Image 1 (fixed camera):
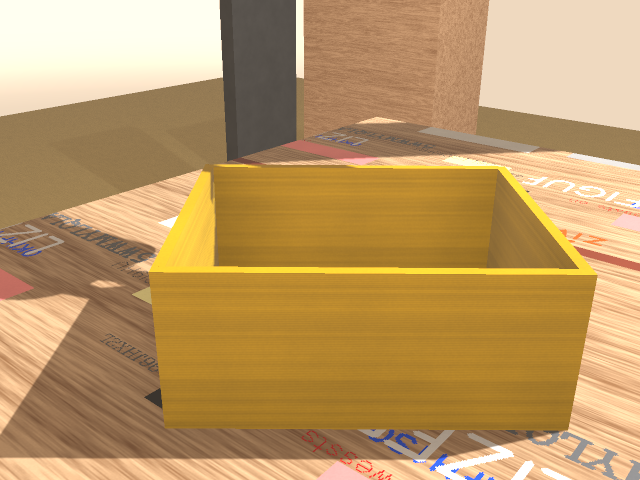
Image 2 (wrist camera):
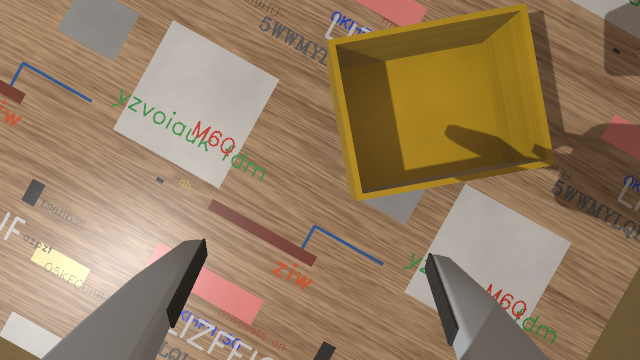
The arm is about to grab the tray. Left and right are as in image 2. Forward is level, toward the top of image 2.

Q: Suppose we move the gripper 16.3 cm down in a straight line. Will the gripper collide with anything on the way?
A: No.
